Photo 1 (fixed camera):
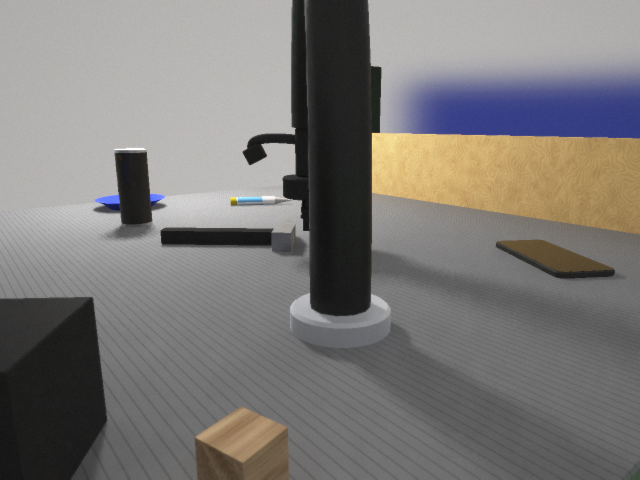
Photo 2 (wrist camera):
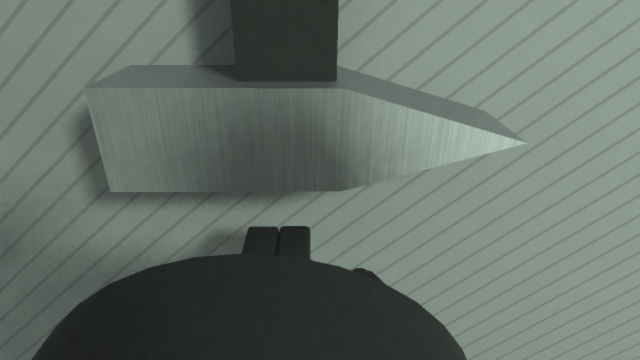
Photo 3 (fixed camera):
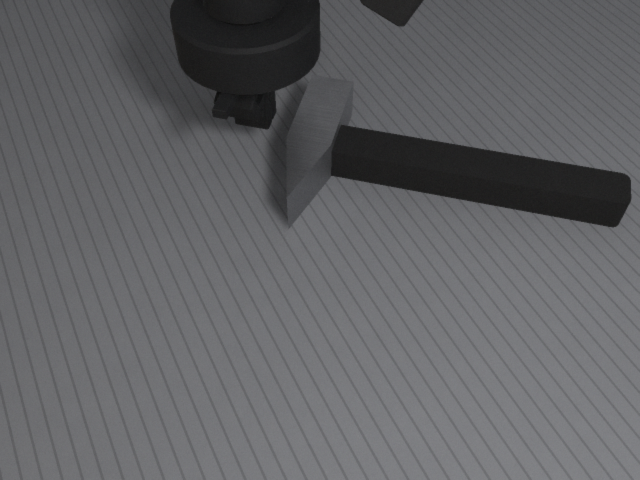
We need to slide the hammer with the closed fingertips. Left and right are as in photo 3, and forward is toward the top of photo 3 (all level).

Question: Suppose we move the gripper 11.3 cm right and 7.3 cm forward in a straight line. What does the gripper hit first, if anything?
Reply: The hammer
